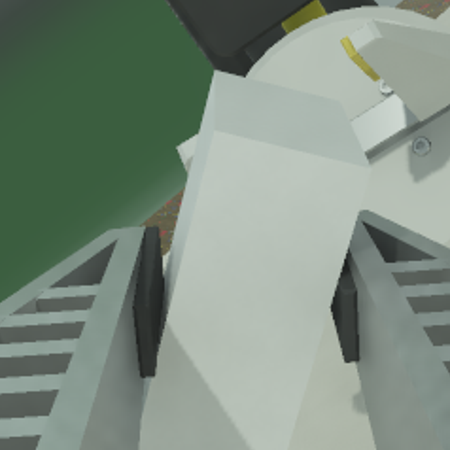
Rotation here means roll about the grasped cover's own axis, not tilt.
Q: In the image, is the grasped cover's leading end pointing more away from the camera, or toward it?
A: Away
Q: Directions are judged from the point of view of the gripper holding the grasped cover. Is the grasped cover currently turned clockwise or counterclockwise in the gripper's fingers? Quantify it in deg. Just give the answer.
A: 18° clockwise
